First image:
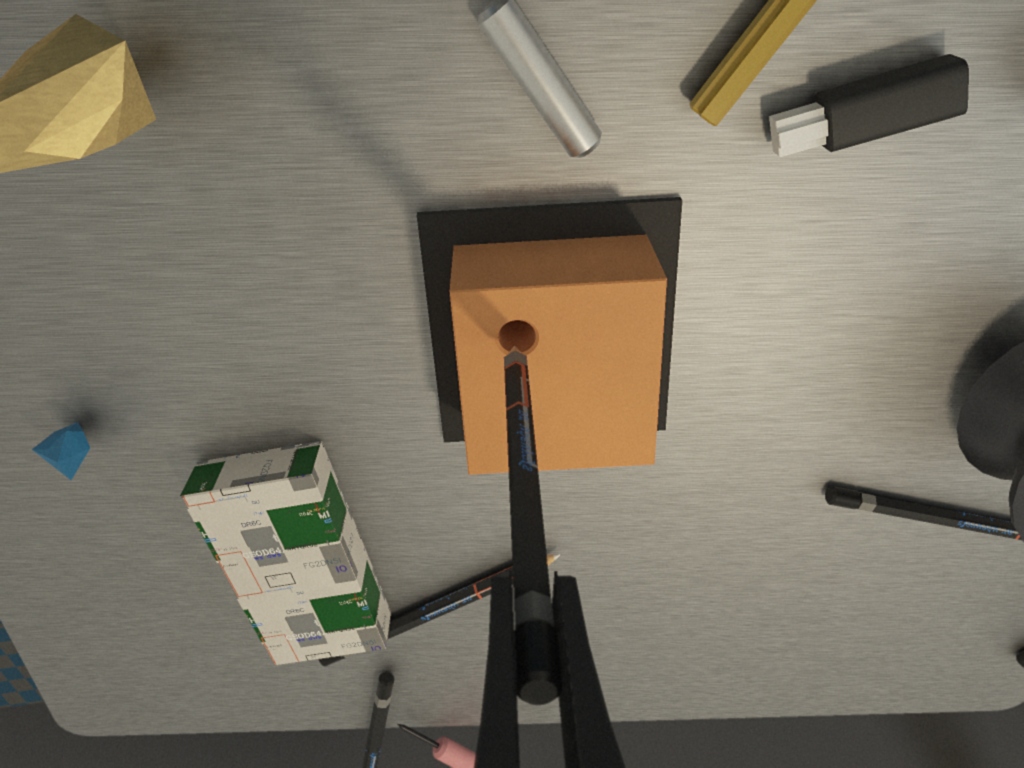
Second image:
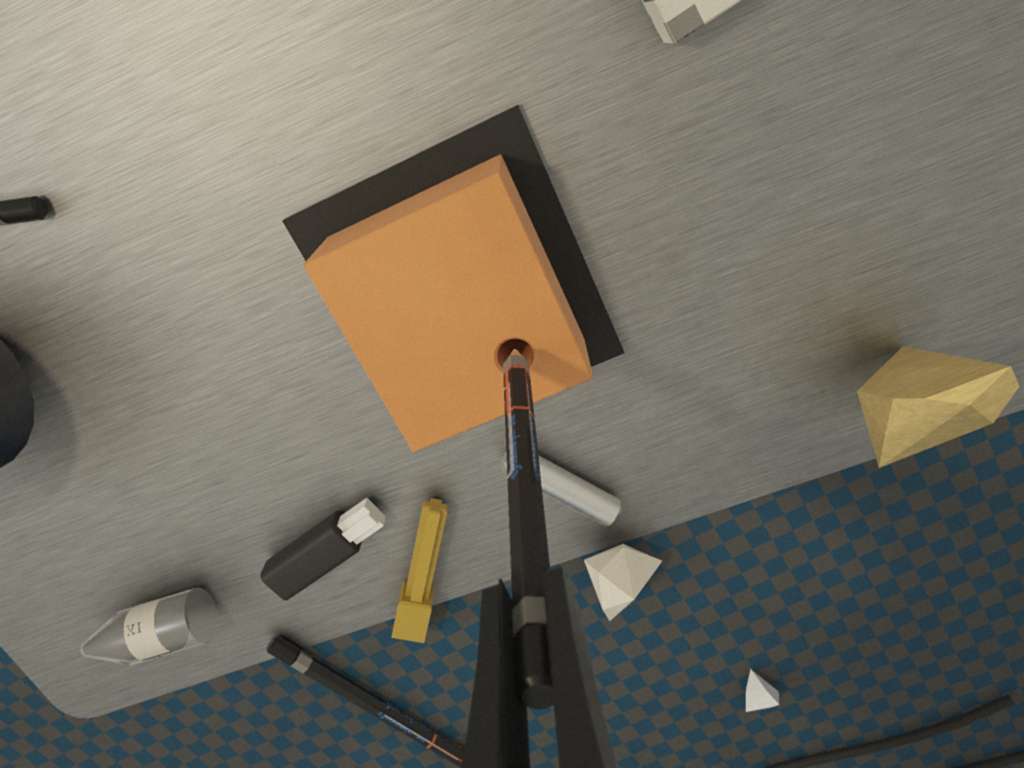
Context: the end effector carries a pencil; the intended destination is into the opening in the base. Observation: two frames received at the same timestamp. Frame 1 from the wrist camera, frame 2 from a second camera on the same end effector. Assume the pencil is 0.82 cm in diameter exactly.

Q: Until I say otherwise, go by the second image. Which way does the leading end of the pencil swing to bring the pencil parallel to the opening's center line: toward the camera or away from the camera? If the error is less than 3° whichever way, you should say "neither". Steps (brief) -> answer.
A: If it were straight, the pencil would be seen about 22° from end-on
It's seen about 26° from end-on
Its tail end leans 26 - 22 = 4° away from the camera, so its leading end points toward the camera
So: away
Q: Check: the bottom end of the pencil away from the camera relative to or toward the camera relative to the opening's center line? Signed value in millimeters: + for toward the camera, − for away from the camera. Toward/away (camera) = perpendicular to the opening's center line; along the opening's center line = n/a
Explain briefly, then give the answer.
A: The second image: leading end at (515, 350), opening at (515, 357)
The first image: leading end at (514, 347), opening at (517, 338)
Let g be the gap along the axis, d the offset away from the second image's camera, and s the offset to the right in the second image
s ≈ -0.1 mm
In the second image it looks -2.1 mm out along the axis: 0.38 g + 0.92 d = -2.1
In the first image it looks 2.8 mm out along the axis: 0.49 g - 0.79 d - 0.37 s = 2.8
Solving: g = 1.2 mm, d = -2.8 mm
So: 2.8
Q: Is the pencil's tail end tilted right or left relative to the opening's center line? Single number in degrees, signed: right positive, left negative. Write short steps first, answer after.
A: Leading end at (515, 350)
50 mm back along its center line: (520, 433)
If it were straight, that would be at (515, 422)
The difference has a component of 5.0 px right
At about 3.81 px/mm, that's 5.0 / 3.81 = 1.3 mm
Its tail end leans asin(1.3 / 50) = 1° that way, so its leading end points left
So: 1
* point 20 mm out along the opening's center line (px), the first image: (519, 371)
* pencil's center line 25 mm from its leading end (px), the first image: (517, 384)
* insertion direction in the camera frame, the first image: [-0.02, -0.54, 0.84]
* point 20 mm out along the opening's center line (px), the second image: (515, 382)
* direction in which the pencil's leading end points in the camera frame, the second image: [-0.02, -0.48, 0.88]
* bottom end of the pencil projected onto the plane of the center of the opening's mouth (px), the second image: (515, 348)
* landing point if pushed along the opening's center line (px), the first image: (514, 345)
